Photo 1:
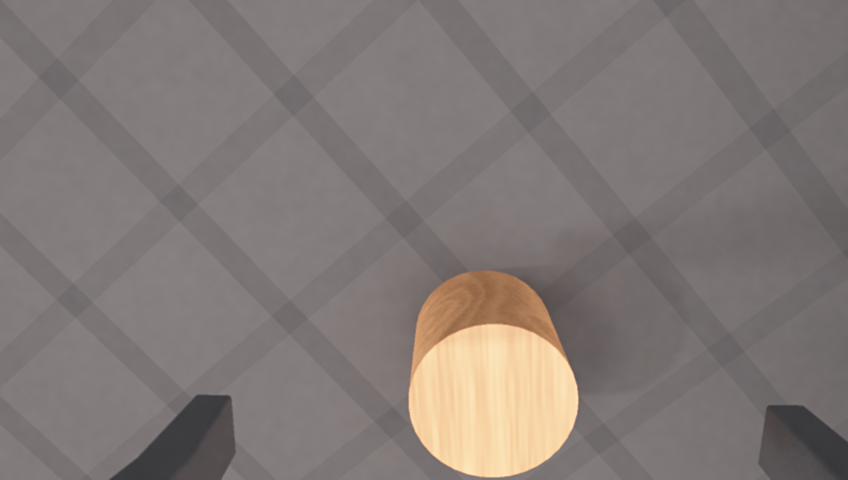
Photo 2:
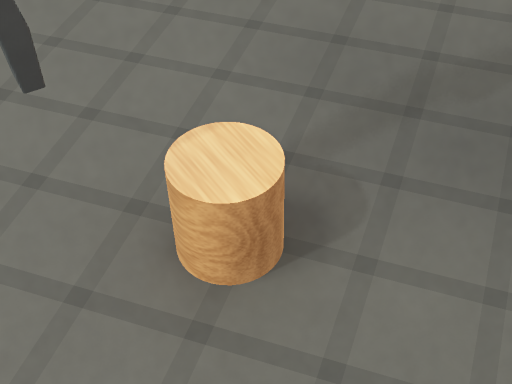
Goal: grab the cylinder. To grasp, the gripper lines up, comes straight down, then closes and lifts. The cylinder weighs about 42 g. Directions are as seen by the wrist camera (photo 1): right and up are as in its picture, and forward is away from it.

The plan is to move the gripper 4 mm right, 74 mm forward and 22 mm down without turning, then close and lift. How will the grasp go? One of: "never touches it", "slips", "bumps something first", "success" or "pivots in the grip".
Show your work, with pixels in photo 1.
Open fingertips: (317, 430) and (649, 436)
Their height above the table: 25 mm
Way in: clear.
The fingers overlap it by 21 mm from their tips.
They meet a corner or a slope.
That's too steep for friction to hold.
Answer: slips

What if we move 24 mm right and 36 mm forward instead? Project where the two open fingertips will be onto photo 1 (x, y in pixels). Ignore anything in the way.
(373, 384) and (785, 391)

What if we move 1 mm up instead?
(233, 419) and (762, 429)

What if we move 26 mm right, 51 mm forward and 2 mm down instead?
(386, 380) and (763, 387)

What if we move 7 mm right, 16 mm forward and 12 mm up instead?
(288, 348) and (758, 356)
